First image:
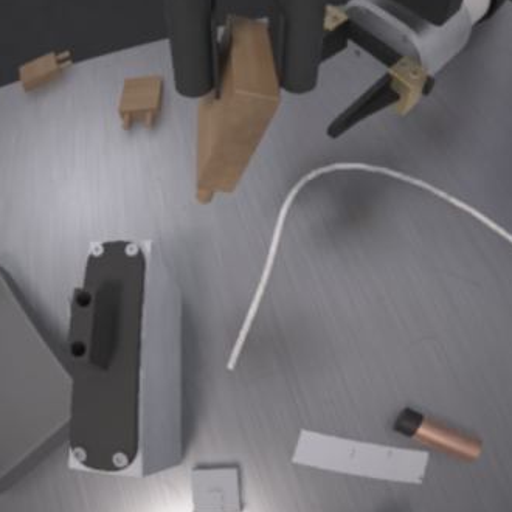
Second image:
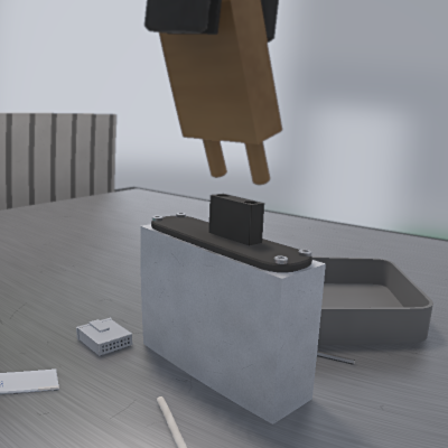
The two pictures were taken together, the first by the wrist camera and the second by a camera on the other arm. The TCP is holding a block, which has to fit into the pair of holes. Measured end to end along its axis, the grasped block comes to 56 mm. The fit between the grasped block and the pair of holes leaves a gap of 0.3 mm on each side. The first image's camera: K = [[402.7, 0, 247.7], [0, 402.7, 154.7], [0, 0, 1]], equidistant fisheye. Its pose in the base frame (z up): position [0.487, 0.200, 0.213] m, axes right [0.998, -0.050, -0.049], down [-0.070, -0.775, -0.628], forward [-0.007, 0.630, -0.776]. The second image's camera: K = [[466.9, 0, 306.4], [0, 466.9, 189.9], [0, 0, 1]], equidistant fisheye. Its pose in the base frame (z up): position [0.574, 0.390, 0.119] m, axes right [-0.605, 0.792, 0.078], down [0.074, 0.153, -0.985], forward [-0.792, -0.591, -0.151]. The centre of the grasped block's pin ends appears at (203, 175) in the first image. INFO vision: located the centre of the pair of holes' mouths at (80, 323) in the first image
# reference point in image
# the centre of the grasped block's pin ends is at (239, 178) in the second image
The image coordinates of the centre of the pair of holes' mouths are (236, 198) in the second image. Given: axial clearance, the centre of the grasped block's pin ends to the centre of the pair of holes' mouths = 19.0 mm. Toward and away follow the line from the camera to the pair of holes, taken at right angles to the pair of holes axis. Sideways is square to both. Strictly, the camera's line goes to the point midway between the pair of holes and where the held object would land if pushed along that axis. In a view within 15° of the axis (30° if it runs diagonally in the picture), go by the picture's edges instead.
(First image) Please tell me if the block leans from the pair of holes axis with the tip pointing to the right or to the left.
Left

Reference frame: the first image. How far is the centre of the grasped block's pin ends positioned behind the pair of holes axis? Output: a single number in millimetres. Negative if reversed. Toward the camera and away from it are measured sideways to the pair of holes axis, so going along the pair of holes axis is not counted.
13.9

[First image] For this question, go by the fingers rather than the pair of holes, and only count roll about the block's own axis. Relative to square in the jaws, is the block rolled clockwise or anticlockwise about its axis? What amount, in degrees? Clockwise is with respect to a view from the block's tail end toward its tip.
0°

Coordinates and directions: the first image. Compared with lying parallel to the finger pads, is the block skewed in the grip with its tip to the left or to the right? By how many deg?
Left, 17°

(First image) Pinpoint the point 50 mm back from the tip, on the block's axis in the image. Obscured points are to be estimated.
(246, 67)

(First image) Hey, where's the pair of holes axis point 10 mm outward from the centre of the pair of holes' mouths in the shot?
(68, 315)

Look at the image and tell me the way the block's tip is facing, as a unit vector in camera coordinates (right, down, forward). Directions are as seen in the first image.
[-0.31, 0.61, 0.73]

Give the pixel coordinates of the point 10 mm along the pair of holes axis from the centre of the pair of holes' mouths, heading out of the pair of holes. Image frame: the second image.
(237, 177)

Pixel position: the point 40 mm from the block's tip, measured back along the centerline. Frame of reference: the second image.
(213, 55)

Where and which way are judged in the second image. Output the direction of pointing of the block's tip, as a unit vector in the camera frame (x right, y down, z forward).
[0.15, 0.90, 0.42]

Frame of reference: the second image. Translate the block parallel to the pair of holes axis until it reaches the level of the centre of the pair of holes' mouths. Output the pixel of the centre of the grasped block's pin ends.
(236, 235)

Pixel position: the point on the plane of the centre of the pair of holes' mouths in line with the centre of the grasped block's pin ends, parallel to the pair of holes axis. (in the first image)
(209, 203)
